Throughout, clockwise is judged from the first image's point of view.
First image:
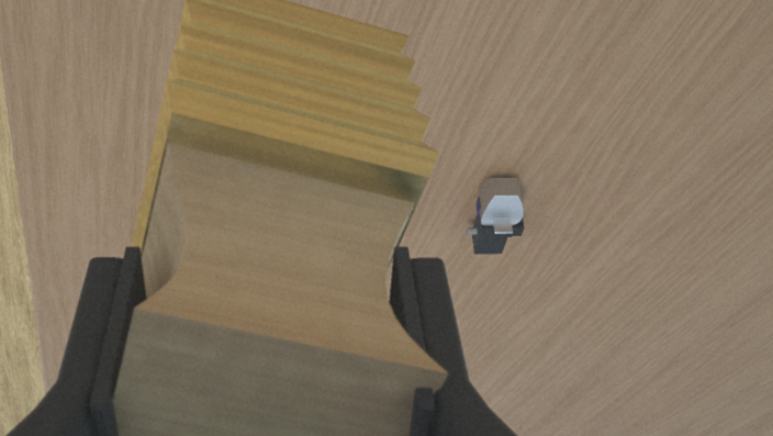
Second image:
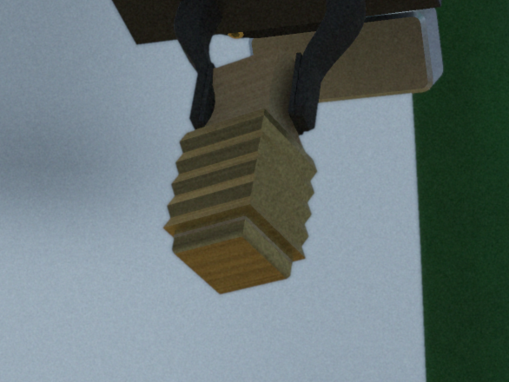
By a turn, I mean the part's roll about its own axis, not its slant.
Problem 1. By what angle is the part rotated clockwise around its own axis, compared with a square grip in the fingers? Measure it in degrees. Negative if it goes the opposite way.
16

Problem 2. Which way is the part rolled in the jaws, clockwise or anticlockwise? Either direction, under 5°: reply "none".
Clockwise
